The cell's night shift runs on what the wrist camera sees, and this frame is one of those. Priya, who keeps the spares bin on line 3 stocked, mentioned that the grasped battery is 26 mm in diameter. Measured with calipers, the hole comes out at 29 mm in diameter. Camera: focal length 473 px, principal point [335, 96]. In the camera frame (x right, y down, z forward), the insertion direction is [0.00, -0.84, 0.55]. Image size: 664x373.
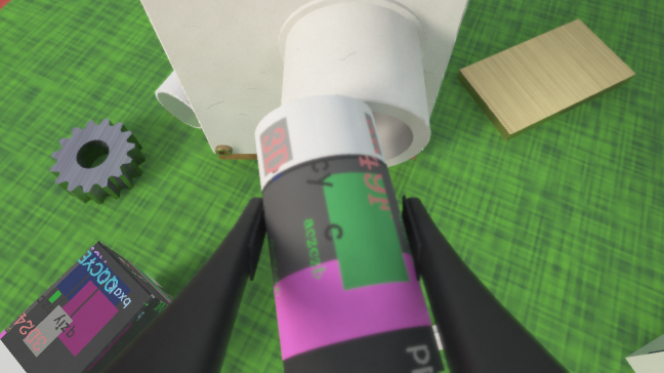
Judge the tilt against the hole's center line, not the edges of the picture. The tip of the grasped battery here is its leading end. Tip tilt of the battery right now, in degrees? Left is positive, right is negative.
+11°
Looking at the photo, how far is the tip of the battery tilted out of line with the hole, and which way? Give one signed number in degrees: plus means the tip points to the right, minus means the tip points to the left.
-11°
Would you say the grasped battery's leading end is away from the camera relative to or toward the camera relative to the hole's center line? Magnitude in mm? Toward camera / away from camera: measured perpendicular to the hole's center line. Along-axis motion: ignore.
toward, 14 mm
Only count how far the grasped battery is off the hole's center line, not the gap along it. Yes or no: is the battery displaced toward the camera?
Yes
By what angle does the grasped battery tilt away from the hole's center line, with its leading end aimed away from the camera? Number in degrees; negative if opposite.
-1
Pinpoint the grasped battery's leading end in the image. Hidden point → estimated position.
[314, 126]
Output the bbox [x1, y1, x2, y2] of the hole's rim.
[296, 110, 413, 165]
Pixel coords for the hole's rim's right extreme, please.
[412, 140]
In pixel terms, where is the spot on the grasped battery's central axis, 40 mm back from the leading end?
[354, 324]
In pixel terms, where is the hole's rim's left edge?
[296, 140]
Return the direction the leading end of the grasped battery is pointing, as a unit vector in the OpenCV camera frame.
[-0.20, -0.83, 0.53]
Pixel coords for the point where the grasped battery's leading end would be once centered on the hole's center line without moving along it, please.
[354, 155]
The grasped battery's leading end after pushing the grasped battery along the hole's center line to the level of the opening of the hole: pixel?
[314, 110]
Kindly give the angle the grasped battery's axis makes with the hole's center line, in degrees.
11°
